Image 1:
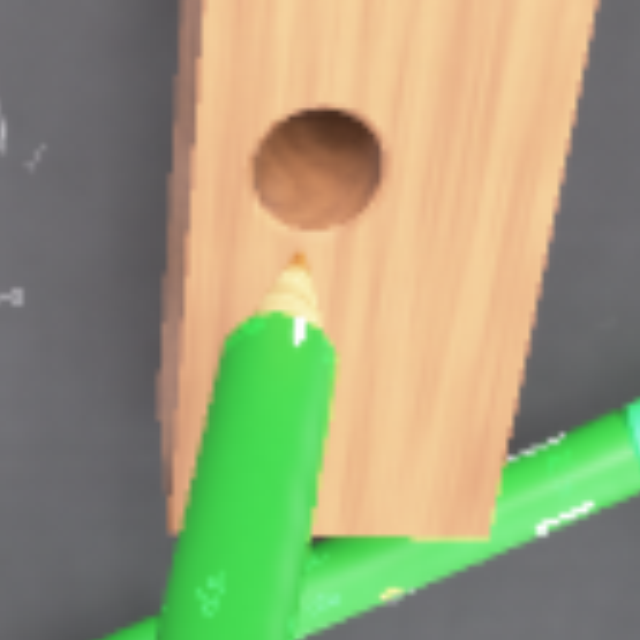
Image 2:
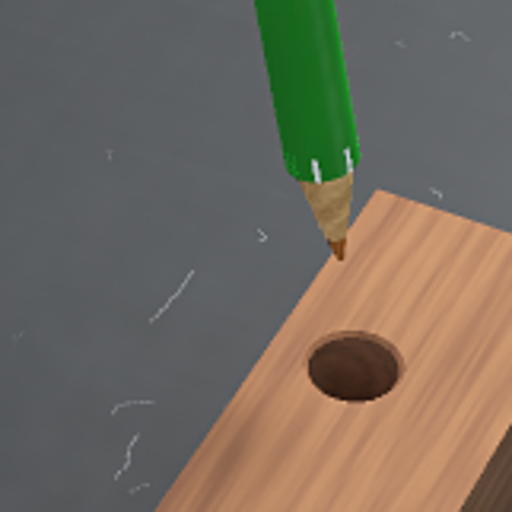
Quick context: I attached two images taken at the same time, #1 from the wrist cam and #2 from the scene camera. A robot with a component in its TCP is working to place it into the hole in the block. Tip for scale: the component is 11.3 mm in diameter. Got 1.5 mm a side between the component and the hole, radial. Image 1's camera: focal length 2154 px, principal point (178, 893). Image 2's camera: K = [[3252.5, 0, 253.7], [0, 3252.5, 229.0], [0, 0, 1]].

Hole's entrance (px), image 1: (319, 174)
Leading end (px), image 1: (300, 256)
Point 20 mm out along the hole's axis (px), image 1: (337, 273)
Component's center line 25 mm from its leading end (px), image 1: (272, 398)
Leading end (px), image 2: (340, 258)
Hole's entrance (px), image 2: (353, 365)
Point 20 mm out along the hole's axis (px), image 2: (360, 272)
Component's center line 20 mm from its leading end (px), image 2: (321, 155)
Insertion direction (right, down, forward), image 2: [-0.03, 0.74, 0.67]
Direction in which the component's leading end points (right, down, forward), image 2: [0.16, 0.77, 0.61]
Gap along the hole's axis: 19.7 mm
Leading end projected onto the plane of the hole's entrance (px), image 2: (334, 350)
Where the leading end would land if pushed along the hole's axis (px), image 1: (283, 159)
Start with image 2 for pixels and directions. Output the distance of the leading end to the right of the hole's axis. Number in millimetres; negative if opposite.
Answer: -3.1
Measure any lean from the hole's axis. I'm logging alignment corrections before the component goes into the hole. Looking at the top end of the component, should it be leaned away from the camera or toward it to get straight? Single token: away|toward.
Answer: toward
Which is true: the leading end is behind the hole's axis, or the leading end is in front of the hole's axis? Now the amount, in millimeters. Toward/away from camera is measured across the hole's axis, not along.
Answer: 3.1 mm behind
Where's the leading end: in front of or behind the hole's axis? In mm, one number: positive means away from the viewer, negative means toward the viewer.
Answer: 3.1
